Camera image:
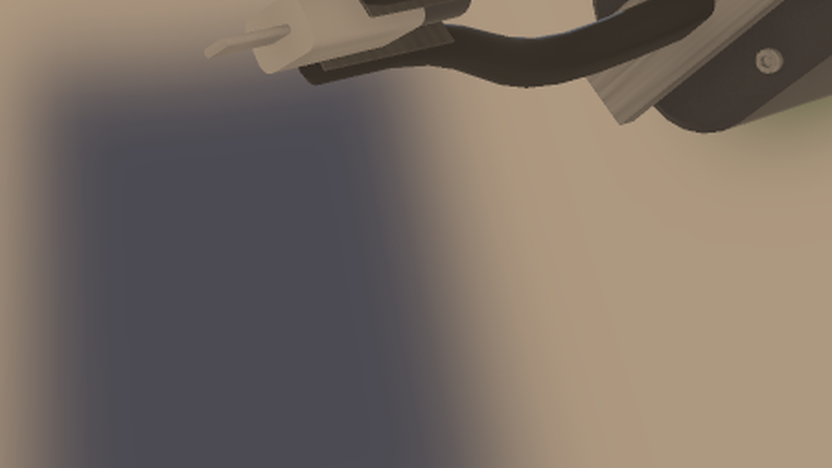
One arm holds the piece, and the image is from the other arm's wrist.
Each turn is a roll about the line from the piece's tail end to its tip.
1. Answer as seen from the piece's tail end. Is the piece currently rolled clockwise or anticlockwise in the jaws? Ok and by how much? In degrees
Anticlockwise, 14°
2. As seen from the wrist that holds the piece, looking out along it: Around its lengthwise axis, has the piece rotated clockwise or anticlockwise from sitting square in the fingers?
Anticlockwise
